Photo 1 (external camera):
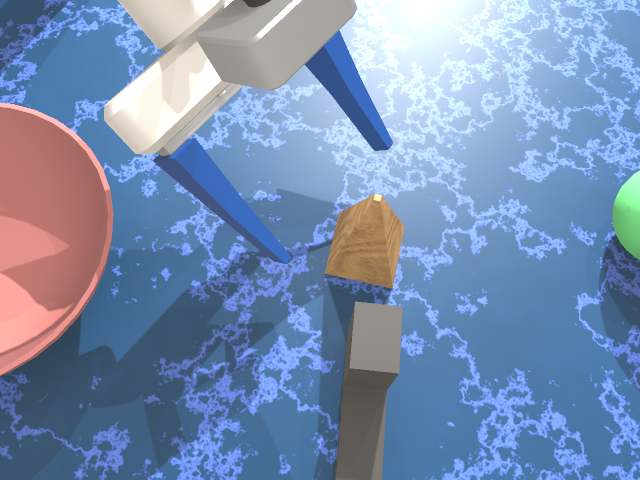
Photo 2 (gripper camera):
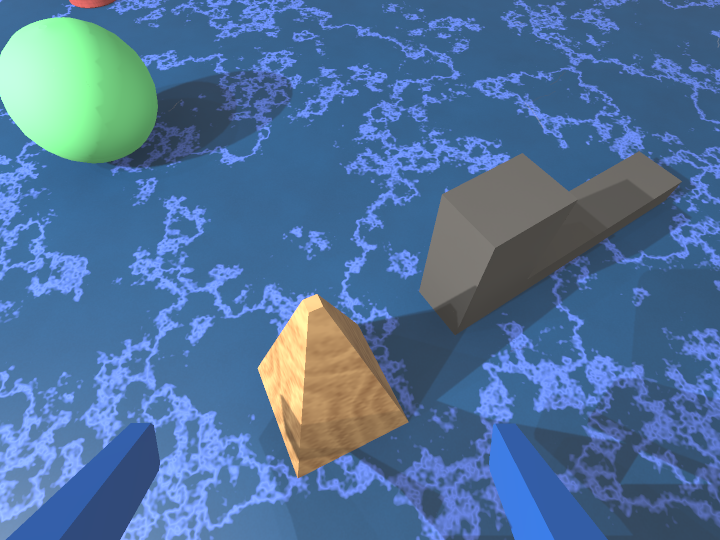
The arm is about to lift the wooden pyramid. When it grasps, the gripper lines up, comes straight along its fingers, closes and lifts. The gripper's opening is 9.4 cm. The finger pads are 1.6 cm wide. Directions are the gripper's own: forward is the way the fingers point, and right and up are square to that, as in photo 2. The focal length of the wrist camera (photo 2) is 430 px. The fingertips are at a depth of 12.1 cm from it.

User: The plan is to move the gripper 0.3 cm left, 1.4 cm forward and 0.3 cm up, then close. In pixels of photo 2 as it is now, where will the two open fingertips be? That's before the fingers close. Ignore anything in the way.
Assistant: [167, 405] and [470, 405]

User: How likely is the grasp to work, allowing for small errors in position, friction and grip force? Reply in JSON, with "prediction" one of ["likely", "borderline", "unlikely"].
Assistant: {"prediction": "unlikely"}
